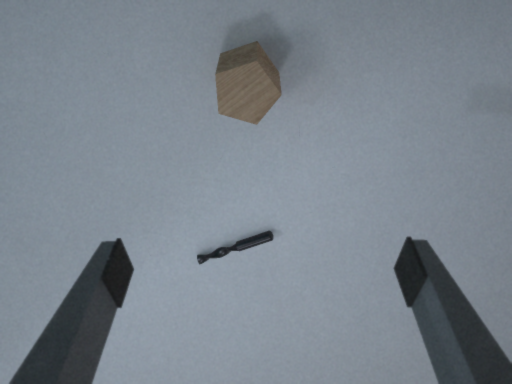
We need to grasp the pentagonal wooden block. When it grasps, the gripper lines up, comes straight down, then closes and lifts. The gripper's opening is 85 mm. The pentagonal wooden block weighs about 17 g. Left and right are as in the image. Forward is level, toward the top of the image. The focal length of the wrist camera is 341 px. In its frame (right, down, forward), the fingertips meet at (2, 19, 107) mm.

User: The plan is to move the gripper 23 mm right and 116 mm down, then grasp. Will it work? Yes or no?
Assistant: No

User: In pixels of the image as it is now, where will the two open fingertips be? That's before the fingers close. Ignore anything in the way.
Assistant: (227, 90) and (377, 88)

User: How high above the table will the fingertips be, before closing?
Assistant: 21 mm
